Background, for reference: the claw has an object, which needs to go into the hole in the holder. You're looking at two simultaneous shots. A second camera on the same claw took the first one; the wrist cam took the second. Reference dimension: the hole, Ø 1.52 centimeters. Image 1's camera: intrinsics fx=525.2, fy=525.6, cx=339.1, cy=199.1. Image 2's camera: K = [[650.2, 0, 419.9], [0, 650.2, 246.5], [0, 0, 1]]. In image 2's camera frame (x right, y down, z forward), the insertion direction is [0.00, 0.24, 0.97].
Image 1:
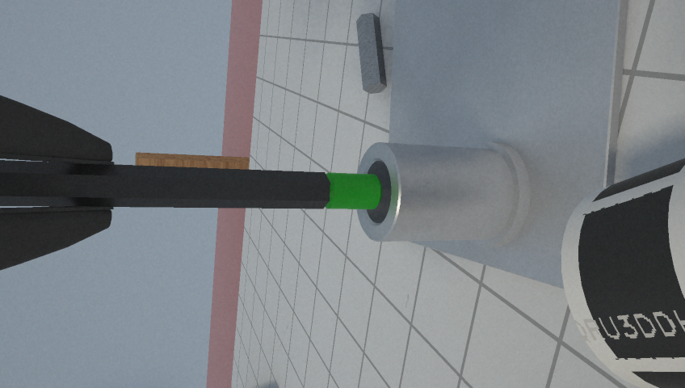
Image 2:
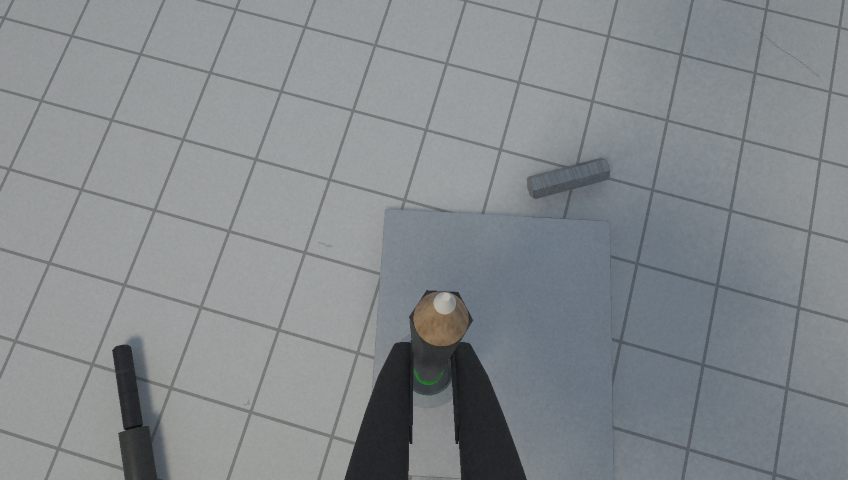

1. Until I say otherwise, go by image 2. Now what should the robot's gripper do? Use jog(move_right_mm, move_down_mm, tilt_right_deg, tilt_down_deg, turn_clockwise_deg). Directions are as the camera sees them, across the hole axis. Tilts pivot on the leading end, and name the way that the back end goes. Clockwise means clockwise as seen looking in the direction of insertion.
jog(0.0, -1.0, 0, 0, 0)
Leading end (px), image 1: x=376, y=191
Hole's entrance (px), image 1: x=375, y=191
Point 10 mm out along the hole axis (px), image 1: x=337, y=191
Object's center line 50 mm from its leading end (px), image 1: x=157, y=186
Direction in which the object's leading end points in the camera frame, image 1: [0.92, 0.02, 0.38]
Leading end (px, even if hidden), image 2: x=428, y=371
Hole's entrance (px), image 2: x=428, y=368
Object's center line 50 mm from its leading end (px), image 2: x=431, y=358
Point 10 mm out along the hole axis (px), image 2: x=428, y=365
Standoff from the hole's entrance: 0.2 mm
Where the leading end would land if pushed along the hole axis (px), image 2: x=428, y=371
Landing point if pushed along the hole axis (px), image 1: x=376, y=191
